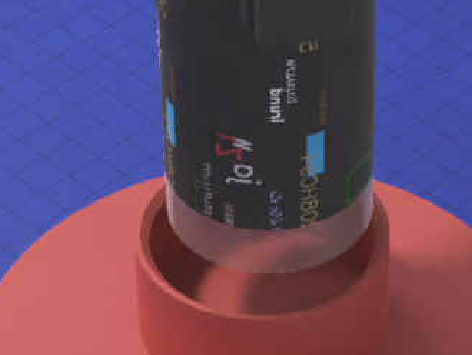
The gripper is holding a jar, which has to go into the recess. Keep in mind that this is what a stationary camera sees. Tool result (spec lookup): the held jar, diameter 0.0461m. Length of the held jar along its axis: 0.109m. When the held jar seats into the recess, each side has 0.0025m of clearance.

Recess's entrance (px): (261, 230)
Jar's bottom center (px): (270, 209)
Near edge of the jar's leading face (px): (271, 273)
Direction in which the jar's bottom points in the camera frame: [0.03, 0.78, 0.62]
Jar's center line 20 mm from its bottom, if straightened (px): (269, 141)
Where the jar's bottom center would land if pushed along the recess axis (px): (270, 229)

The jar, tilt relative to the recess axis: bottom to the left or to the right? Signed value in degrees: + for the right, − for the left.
0

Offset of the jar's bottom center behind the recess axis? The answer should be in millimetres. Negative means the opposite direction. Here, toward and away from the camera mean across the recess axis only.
0.4

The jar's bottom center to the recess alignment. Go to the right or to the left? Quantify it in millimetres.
1.9 mm left

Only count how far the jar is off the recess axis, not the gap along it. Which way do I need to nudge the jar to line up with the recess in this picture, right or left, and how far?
Left, 1.9 mm
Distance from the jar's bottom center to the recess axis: 2.0 mm
